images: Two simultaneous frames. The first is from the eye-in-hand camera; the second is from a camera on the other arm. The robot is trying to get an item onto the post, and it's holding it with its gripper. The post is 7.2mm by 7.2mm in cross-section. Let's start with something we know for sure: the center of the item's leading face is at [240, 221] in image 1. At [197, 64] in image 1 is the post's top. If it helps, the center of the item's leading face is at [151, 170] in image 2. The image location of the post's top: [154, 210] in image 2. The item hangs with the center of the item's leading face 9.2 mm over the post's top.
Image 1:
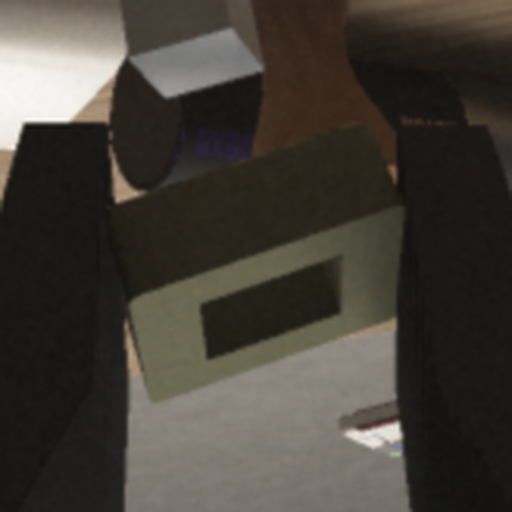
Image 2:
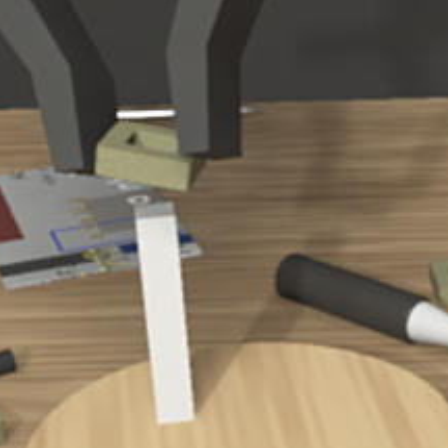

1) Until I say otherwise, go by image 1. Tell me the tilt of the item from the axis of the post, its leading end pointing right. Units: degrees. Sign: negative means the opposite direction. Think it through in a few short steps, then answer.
Leading end at [240, 221]
10 mm back along its center line: [301, 384]
If it were straight, that would be at [272, 394]
The difference has a component of 30.3 px right
At about 16.85 px/mm, that's 30.3 / 16.85 = 1.8 mm
Its tail end leans asin(1.8 / 10) = 10° that way, so its leading end points left
Answer: -10

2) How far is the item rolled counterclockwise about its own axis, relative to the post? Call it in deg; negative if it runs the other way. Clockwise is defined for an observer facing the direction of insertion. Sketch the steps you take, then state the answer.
Across its leading end, its midline runs from [112, 265] to [366, 177]
Matched to the post, that would run from [121, 279] to [361, 162]
So it's rolled about 17° clockwise
Answer: -17

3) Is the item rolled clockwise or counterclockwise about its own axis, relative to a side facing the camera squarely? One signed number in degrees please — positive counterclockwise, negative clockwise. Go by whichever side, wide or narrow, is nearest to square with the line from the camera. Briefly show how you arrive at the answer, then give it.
Across its leading end, its midline runs from [112, 265] to [366, 177]
Square to the camera, that would run from [115, 271] to [365, 171]
So it's rolled about 6° clockwise
Answer: -6

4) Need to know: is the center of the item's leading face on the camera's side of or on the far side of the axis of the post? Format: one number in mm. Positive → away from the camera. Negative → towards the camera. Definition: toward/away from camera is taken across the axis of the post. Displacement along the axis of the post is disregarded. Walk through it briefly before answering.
Image 1: leading end at [240, 221], post at [197, 64]
Image 2: leading end at [151, 170], post at [154, 210]
Let g be the gap along the axis, d the offset away from image 1's camera, and s the offset to the right in image 1
s ≈ 1.0 mm
In image 1 it looks 9.7 mm out along the axis: 0.91 g + 0.41 d = 9.7
In image 2 it looks 7.4 mm out along the axis: 0.93 g - 0.35 d - 0.08 s = 7.4
Solving: g = 9.2 mm, d = 3.2 mm
Answer: 3.2

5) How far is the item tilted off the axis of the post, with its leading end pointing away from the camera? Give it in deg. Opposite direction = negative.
3

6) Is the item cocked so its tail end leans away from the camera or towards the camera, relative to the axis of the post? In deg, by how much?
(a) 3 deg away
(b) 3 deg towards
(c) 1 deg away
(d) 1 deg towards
b
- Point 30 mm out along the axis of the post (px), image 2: [138, 53]
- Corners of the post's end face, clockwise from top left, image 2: [134, 205], [172, 202], [174, 216], [136, 219]
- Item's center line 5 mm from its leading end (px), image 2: [154, 144]
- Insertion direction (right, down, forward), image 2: [0.03, 0.88, 0.48]
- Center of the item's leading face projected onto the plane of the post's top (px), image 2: [156, 217]
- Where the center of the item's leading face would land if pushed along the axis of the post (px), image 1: [215, 81]

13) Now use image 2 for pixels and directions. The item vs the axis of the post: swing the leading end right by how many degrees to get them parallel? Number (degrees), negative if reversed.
11

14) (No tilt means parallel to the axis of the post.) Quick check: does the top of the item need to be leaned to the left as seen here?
Yes.
